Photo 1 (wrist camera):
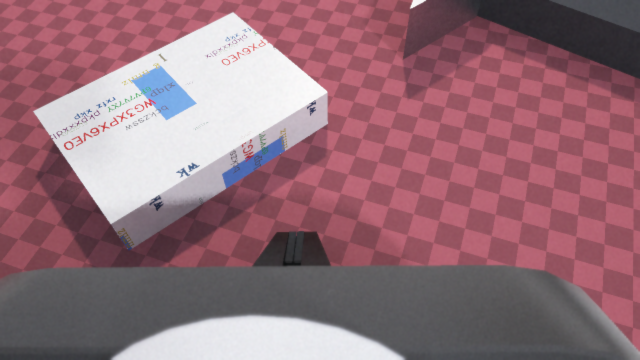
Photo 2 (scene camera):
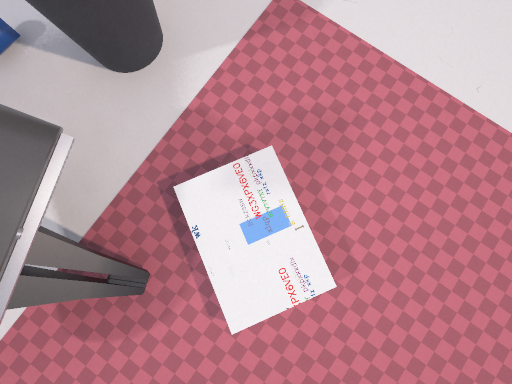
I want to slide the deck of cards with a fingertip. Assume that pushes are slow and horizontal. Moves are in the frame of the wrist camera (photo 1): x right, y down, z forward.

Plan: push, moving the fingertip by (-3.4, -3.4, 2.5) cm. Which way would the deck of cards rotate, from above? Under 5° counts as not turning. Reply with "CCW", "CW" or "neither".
neither
